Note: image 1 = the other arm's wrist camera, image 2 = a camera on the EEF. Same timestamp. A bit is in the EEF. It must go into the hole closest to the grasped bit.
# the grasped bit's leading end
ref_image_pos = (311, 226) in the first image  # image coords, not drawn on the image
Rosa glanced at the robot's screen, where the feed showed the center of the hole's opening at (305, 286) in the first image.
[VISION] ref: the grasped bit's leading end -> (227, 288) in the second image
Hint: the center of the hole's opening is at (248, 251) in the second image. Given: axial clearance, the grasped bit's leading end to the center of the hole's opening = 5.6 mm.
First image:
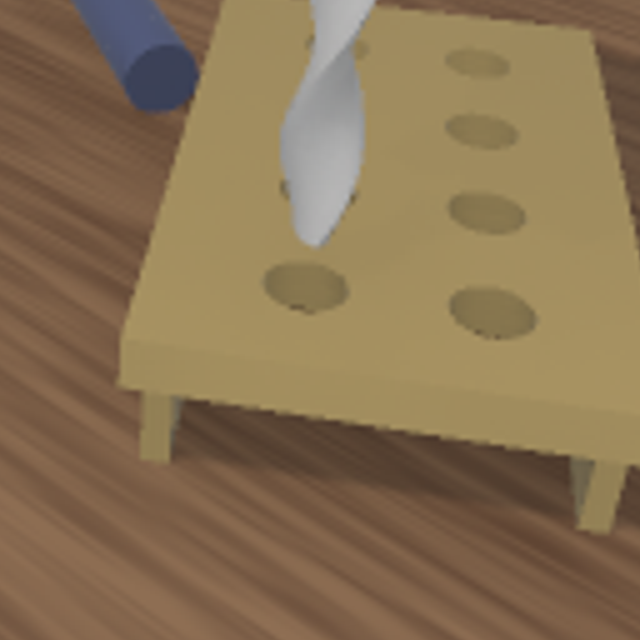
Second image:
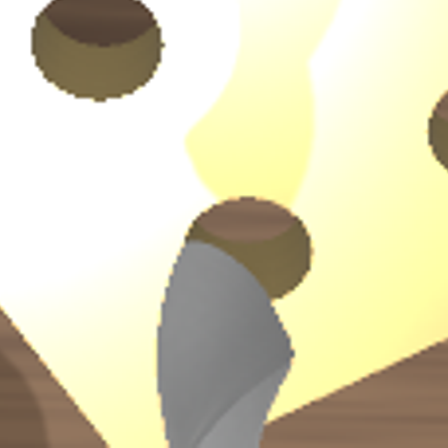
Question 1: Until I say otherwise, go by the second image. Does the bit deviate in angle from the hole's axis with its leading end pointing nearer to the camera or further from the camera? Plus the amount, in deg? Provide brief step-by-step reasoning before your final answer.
Leading end at (227, 288)
10 mm back along its center line: (222, 405)
If it were straight, that would be at (230, 415)
The difference has a component of 9.0 px nearer to the camera
At about 14.1 px/mm, that's 9.0 / 14.1 = 0.6 mm
Its rear end leans asin(0.6 / 10) = 3° that way, so its leading end points further from the camera
Answer: 3° further
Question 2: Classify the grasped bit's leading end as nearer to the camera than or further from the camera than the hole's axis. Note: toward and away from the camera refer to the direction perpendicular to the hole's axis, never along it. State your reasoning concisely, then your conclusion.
The second image: leading end at (227, 288), hole at (248, 251)
The first image: leading end at (311, 226), hole at (305, 286)
Let g be the gap along the axis, d the offset away from the second image's camera, and s the offset to the right in the second image
s ≈ -1.4 mm
In the second image it looks 2.1 mm out along the axis: 0.65 g + 0.76 d + 0.01 s = 2.1
In the first image it looks 6.0 mm out along the axis: 0.82 g - 0.5 d - 0.29 s = 6.0
Solving: g = 5.6 mm, d = -2.0 mm
Answer: nearer
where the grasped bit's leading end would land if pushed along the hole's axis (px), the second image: (226, 226)
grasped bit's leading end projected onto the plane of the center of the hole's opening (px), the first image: (305, 271)
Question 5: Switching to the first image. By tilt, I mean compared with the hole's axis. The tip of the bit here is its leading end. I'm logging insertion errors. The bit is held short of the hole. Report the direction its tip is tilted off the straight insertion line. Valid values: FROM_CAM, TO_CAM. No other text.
TO_CAM
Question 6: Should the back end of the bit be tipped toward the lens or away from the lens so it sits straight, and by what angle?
Toward the lens, 4°
